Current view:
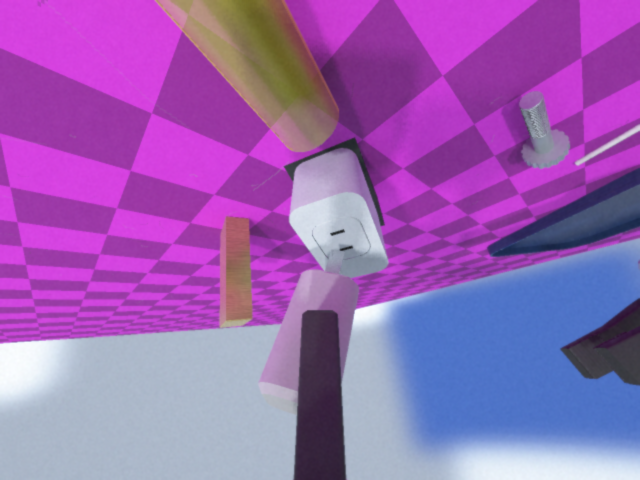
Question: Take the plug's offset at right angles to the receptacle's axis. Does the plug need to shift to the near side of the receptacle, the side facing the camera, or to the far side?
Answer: near
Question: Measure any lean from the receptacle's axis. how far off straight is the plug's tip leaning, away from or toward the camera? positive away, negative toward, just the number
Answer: +4°
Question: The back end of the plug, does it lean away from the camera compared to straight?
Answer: No
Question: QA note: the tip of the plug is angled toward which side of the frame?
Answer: Right
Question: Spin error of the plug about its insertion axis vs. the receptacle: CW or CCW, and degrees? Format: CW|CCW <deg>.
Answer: CW 24
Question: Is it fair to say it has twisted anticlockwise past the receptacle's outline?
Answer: No
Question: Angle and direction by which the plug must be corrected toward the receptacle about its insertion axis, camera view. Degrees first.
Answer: 24° counterclockwise
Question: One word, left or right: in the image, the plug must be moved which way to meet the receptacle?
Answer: right
